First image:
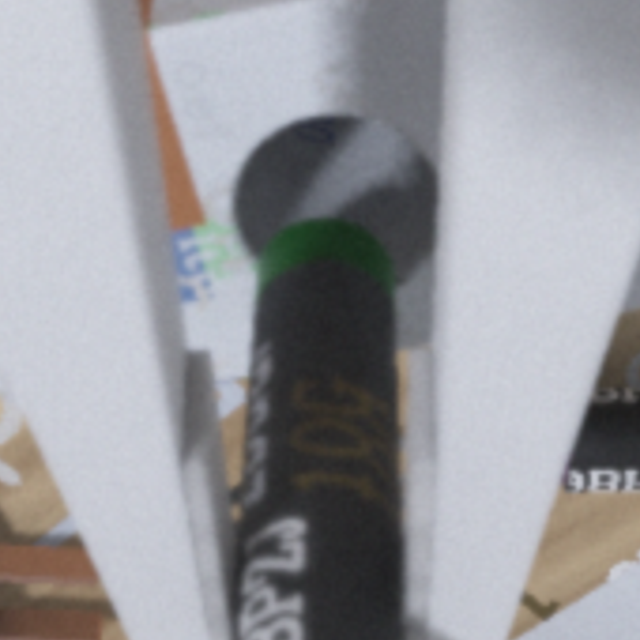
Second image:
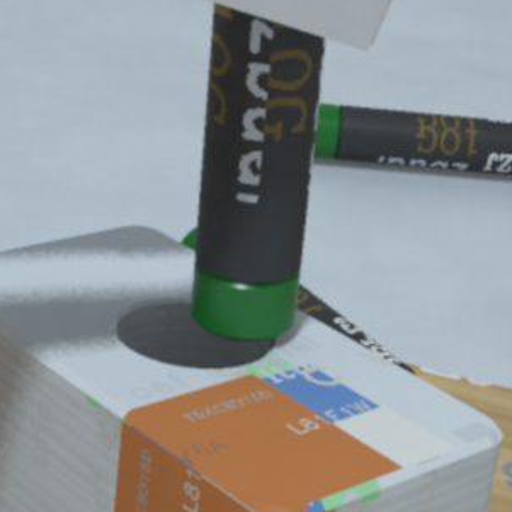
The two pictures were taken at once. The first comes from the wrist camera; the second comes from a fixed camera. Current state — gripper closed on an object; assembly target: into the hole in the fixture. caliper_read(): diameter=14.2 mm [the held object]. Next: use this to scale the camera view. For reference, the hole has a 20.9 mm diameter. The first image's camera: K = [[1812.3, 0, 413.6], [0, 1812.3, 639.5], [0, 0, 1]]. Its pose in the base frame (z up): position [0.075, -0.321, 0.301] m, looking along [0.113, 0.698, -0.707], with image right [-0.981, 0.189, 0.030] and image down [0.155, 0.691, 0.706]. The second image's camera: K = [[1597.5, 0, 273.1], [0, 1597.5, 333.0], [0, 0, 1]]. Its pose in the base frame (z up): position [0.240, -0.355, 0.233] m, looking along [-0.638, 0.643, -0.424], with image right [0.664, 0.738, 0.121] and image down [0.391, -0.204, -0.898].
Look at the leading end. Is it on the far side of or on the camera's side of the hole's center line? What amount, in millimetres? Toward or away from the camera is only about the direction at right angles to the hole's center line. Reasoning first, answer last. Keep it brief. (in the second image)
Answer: The second image: leading end at [242, 321], hole at [194, 331]
The first image: leading end at [325, 273], hole at [337, 211]
Let g be the gap along the axis, d the offset away from the second image's camera, and s the offset to the right in the second image
s ≈ 6.3 mm
In the second image it looks 2.1 mm out along the axis: 0.9 g + 0.43 d - 0.01 s = 2.1
In the first image it looks -1.2 mm across the axis (right is positive): 0.86 d - 0.51 s = -1.2
Solving: g = 1.3 mm, d = 2.3 mm
So: far side, 2.3 mm

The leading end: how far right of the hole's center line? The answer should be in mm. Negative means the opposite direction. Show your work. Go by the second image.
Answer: Leading end at [242, 321], hole at [194, 331]
Gap along the axis ≈ 1.3 mm
Pushed straight in, it lands at [241, 330]
Its miss has a component of 46.4 px right
Scale that way ≈ 7.42 px/mm
Offset = 46.4 / 7.42 = 6.3 mm
So: +6.3

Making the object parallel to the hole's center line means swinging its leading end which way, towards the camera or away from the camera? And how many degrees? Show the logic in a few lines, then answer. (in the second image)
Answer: Leading end at [242, 321]
30 mm back along its center line: [262, 109]
If it were straight, that would be at [269, 108]
The difference has a component of 1.7 px towards the camera
At about 2.35 px/mm, that's 1.7 / 2.35 = 0.7 mm
Its tail end leans asin(0.7 / 30) = 1° that way, so its leading end points away from the camera
So: towards, 1°

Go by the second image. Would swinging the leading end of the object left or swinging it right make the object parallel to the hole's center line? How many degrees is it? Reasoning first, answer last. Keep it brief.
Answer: Leading end at [242, 321]
30 mm back along its center line: [262, 109]
If it were straight, that would be at [269, 108]
The difference has a component of 6.9 px left
At about 7.88 px/mm, that's 6.9 / 7.88 = 0.9 mm
Its tail end leans asin(0.9 / 30) = 2° that way, so its leading end points right
So: left, 2°
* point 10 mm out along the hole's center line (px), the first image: [337, 267]
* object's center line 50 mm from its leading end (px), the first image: [319, 595]
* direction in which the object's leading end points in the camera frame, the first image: [-0.02, -0.68, 0.73]
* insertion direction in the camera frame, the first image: [-0.03, -0.71, 0.71]
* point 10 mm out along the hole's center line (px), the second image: [202, 263]
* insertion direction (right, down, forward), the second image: [-0.12, 0.90, 0.42]
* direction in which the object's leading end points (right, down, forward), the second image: [-0.09, 0.89, 0.45]
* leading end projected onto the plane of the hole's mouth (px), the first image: [325, 266]

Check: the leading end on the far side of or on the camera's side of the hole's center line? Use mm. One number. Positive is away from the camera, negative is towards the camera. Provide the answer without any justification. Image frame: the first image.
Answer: +6.5

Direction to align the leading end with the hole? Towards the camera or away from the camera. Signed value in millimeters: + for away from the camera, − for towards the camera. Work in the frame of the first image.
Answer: -6.5
